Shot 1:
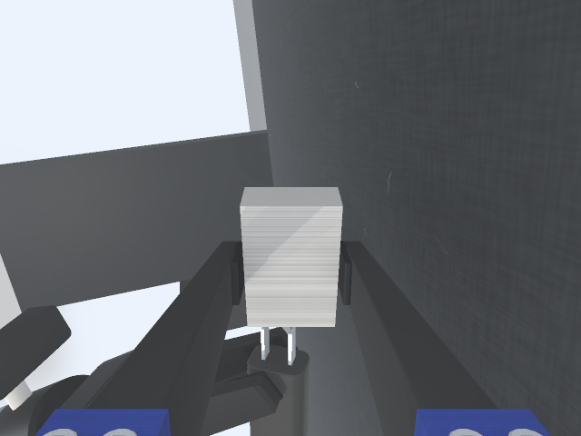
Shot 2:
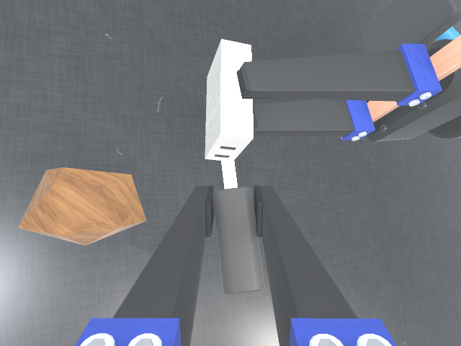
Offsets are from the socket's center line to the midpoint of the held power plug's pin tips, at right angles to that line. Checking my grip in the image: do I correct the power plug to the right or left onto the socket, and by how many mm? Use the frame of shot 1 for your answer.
Right, 10 mm

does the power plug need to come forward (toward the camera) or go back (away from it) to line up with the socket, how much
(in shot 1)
forward, 1 mm

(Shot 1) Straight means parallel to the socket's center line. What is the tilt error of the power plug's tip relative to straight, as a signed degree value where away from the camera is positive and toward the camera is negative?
+7°

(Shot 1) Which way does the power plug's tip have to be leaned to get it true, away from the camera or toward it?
Toward
